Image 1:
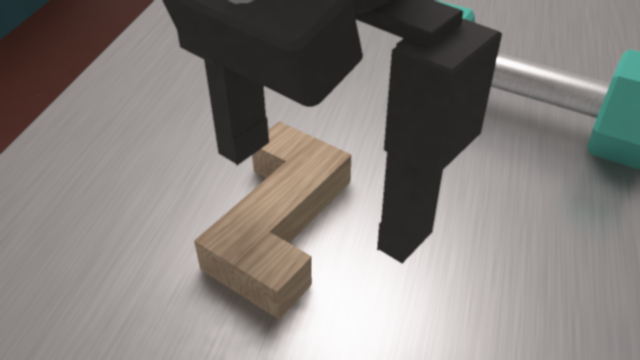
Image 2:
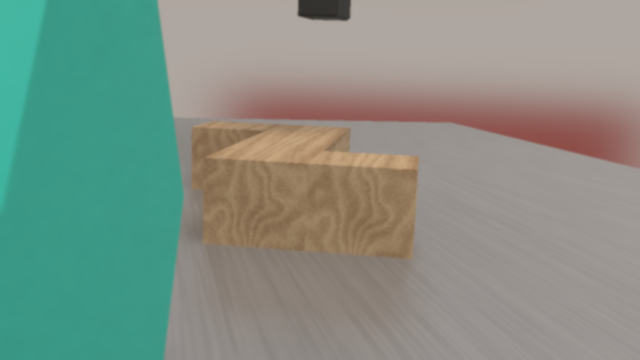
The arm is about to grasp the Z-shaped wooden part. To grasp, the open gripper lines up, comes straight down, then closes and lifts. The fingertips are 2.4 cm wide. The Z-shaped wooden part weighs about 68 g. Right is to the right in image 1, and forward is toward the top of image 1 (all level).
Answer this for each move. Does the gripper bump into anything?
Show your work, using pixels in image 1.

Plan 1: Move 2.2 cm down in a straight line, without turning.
Path of the gripper's tip: (318, 191) to (318, 223)
Height above the table: 6.5 cm to 4.3 cm
Nothing is in the way.
Answer: No.
